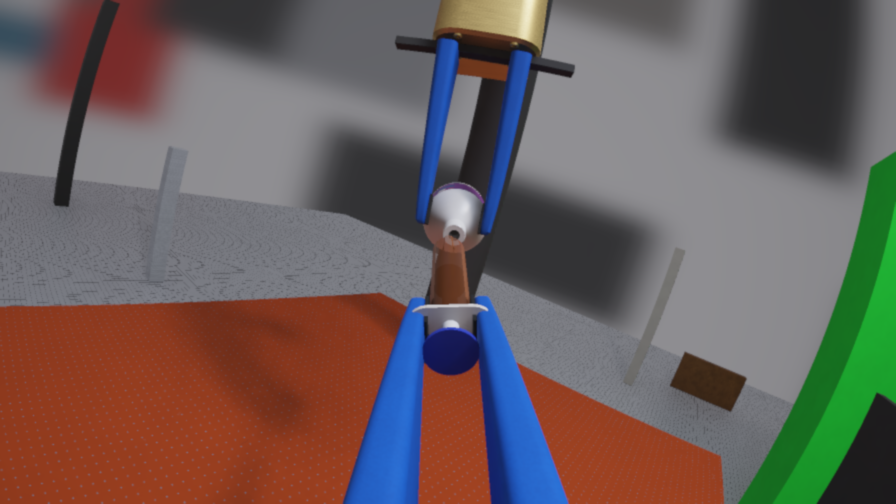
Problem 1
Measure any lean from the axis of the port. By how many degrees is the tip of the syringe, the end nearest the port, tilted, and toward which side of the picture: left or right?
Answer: 3° to the left

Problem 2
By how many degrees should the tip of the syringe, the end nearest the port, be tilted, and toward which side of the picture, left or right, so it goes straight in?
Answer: 3° to the right

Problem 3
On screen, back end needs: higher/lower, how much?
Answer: Higher, 7°

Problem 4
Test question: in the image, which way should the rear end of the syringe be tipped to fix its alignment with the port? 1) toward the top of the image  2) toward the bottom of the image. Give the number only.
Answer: 1

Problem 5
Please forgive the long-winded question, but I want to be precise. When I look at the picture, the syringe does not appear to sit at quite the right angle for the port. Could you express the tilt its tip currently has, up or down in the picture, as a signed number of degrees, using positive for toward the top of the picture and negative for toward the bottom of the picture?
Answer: +7°

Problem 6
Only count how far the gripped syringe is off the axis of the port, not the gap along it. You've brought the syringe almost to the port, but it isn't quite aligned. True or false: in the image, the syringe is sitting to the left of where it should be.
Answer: True
